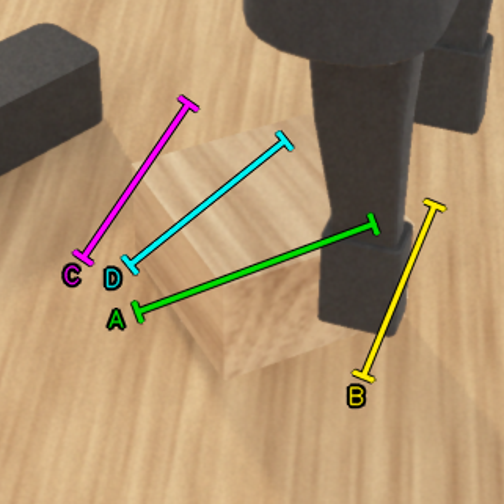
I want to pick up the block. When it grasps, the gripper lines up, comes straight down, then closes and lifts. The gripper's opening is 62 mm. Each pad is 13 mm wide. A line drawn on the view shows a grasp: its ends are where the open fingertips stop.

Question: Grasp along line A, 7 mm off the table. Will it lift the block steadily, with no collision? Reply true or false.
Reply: true
